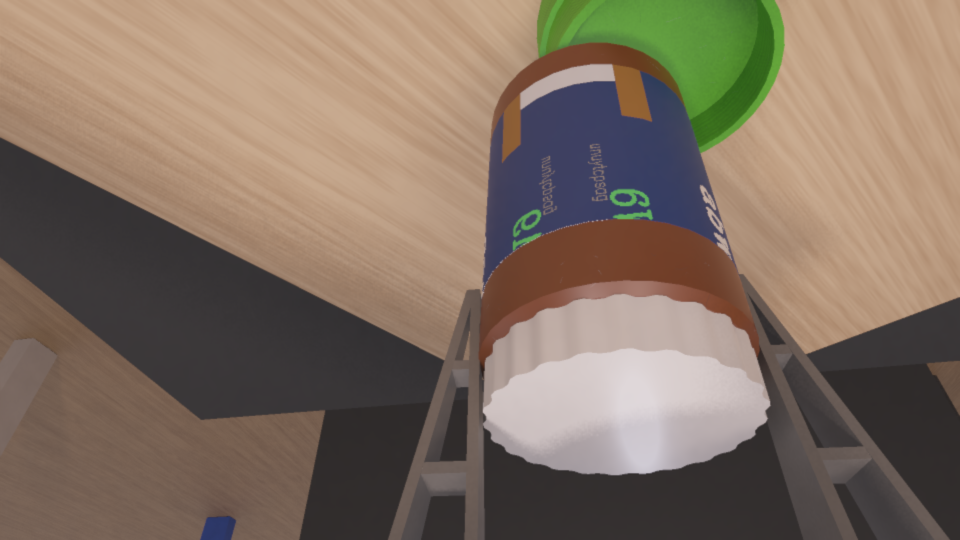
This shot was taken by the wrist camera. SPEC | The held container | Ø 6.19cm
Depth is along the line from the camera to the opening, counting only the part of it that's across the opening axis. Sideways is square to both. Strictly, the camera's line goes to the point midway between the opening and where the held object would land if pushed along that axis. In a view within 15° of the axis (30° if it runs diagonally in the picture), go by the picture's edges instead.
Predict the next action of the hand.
Tilt the held container's rear end 2 degrees right, pivoting on its leading end. Move the held container 27 mm right. Then guide it straight in.
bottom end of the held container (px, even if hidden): (585, 128)
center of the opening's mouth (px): (662, 78)
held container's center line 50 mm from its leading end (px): (598, 238)
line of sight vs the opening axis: 35 degrees
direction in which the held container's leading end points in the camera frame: [0.05, -0.77, 0.64]
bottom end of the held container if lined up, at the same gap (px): (669, 98)
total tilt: 2 degrees
